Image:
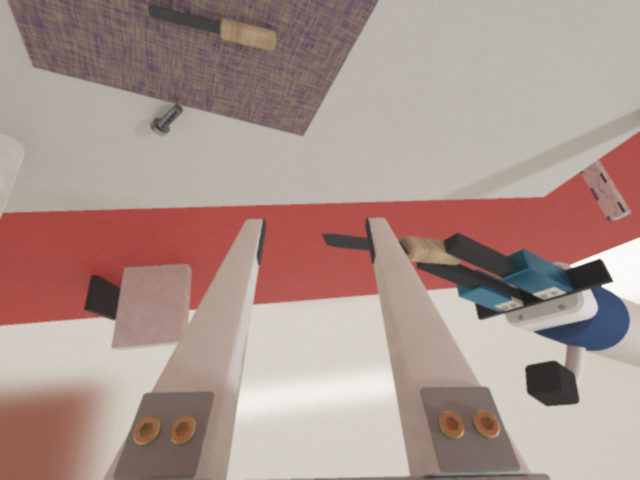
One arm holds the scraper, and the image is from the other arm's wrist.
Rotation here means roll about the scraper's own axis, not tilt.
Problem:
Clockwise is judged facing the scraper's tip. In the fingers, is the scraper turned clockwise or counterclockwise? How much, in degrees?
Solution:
19° counterclockwise
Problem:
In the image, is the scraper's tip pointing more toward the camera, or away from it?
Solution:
toward
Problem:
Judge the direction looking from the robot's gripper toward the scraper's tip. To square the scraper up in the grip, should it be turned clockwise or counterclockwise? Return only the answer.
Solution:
counterclockwise
